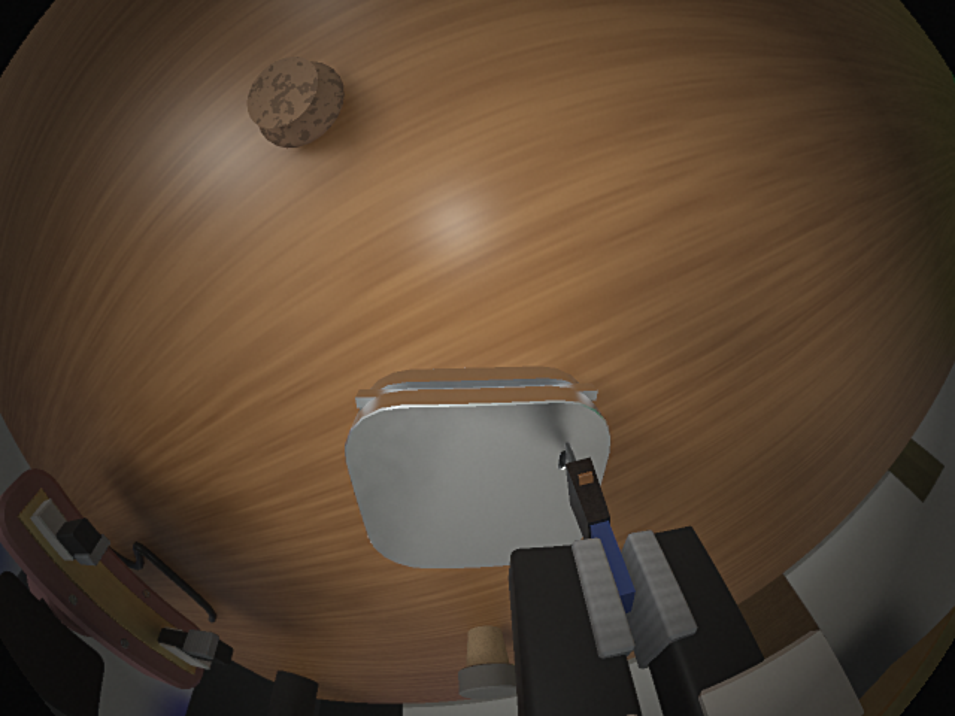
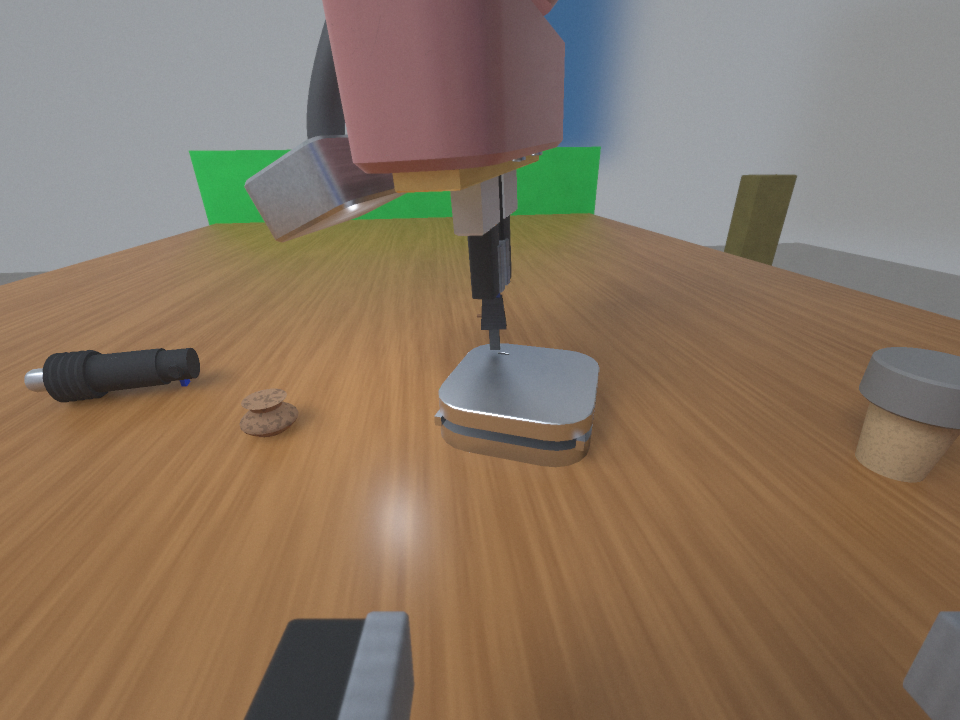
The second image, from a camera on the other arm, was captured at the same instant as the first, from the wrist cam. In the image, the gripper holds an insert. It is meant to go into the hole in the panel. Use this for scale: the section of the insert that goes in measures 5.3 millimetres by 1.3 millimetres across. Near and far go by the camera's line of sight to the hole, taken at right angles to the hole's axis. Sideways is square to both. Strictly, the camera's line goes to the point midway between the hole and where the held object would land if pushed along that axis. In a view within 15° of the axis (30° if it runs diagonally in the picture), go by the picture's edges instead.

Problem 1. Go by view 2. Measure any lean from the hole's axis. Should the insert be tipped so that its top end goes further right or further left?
right

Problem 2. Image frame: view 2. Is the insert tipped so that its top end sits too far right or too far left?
left

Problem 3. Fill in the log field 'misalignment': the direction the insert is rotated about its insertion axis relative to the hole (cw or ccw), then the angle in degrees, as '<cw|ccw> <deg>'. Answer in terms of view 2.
ccw 13

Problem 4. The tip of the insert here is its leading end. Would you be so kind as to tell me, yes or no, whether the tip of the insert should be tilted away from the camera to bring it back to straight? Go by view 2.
No

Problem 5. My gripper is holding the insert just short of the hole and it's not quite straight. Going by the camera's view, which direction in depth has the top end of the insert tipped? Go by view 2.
Toward the camera

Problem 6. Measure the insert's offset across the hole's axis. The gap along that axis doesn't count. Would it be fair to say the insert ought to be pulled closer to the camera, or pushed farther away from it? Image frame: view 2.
pulled

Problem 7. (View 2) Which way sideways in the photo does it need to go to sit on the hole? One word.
right

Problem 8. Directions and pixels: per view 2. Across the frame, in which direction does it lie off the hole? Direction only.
left

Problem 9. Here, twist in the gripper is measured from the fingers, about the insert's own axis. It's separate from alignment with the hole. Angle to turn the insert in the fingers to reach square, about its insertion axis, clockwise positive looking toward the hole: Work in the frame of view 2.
+13°
